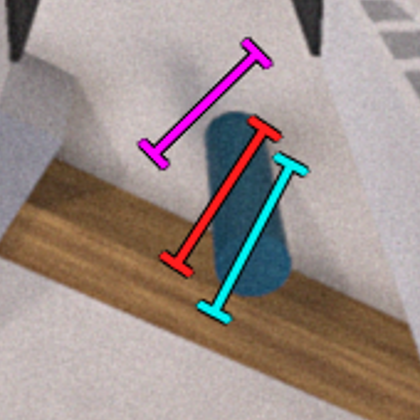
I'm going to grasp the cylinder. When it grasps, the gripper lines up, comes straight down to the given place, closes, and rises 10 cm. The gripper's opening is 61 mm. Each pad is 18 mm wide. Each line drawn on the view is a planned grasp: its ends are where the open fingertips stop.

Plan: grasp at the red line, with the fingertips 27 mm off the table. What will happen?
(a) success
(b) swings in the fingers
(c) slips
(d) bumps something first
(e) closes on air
a
